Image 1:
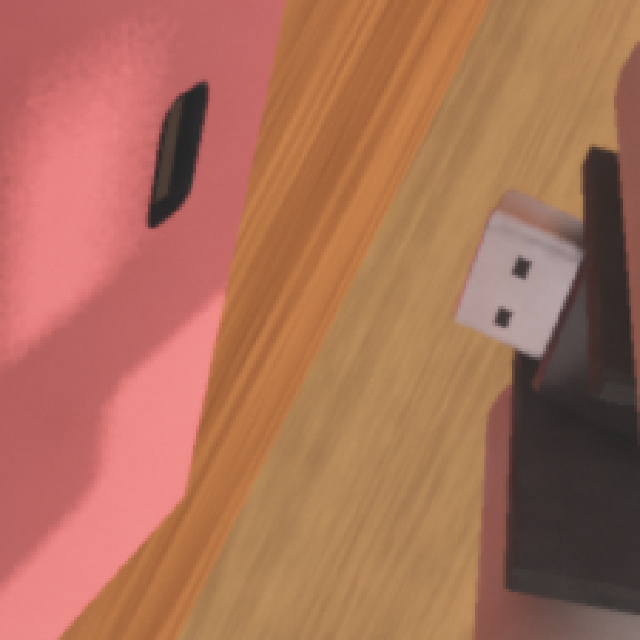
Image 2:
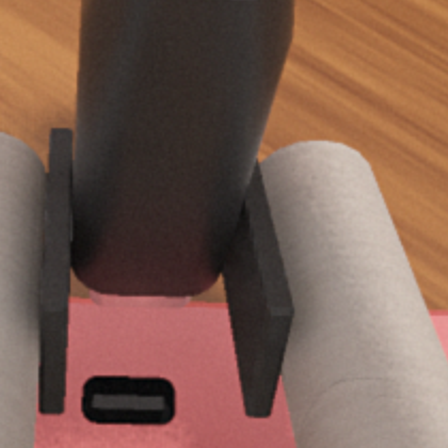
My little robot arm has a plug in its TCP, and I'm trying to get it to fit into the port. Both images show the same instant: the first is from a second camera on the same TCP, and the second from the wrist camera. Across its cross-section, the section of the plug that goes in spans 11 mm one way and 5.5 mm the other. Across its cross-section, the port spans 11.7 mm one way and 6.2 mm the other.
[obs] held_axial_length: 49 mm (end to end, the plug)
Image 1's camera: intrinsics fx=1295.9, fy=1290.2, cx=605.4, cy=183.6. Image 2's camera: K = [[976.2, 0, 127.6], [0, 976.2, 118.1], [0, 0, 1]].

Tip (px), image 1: x=480, y=254
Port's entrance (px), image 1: x=178, y=156
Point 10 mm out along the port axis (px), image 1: x=299, y=211
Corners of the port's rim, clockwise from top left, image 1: x=164, y=104, x=213, y=72, x=190, y=201, x=143, y=238
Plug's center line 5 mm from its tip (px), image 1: x=541, y=281
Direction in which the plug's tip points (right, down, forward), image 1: [-0.91, -0.41, 0.06]
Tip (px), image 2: x=139, y=285
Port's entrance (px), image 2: x=128, y=400
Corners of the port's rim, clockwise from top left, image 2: x=82, y=374, x=175, y=377, x=176, y=426, x=80, y=423
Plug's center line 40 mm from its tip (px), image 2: x=183, y=32
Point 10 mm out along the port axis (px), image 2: x=133, y=369
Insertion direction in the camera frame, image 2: [-0.05, 0.59, 0.81]
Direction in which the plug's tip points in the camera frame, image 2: [-0.07, 0.61, 0.79]
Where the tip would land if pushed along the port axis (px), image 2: x=128, y=366
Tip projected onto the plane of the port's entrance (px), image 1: x=210, y=131
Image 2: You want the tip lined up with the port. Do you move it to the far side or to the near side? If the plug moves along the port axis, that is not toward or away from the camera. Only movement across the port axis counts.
Near side
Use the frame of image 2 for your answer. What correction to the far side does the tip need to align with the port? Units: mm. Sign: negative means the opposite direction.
-4.3
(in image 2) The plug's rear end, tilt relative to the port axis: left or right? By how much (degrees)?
Right, 1°
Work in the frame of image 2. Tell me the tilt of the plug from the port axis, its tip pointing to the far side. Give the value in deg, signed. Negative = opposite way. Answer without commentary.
-2
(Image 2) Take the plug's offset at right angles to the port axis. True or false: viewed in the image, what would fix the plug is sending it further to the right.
True
